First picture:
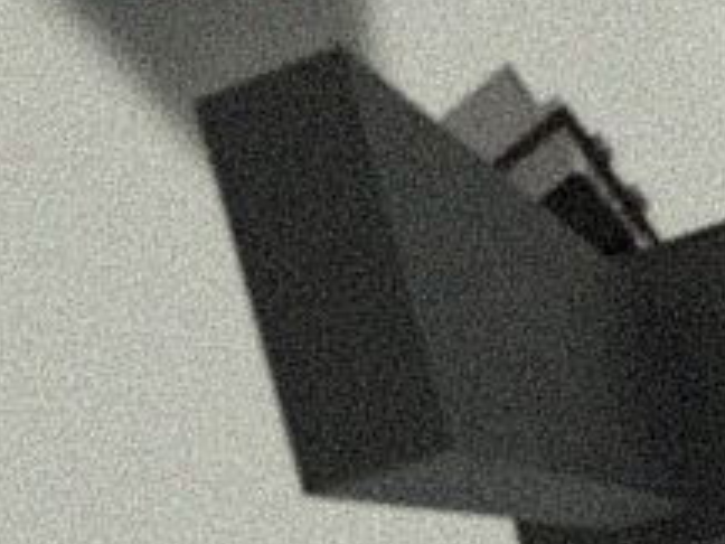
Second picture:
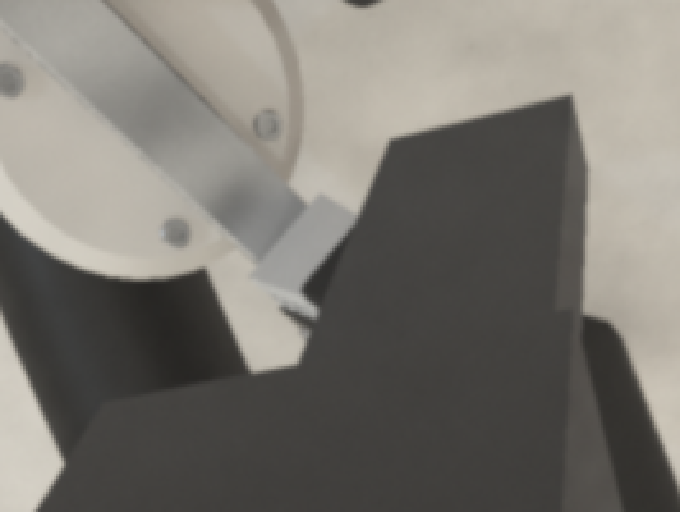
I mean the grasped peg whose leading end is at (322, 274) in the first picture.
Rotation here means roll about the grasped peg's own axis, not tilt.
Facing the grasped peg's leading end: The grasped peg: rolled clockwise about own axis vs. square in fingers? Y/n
yes
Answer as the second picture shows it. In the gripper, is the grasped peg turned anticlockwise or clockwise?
anticlockwise
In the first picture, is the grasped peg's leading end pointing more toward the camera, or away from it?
toward
